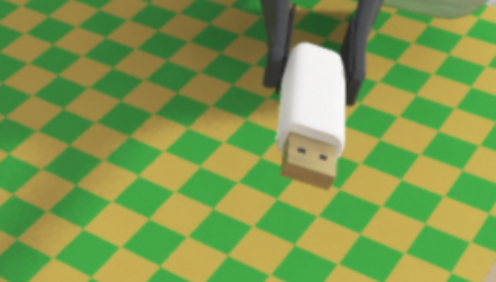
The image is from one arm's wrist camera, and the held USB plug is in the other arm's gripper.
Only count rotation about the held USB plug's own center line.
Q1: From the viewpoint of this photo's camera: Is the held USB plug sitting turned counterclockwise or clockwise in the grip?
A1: clockwise
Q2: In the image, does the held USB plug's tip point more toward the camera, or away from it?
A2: toward
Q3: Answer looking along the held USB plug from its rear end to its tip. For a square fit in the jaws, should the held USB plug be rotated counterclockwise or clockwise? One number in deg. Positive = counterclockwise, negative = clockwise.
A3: -7
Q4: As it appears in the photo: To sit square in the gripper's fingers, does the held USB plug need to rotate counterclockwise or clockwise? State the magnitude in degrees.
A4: counterclockwise, 7°
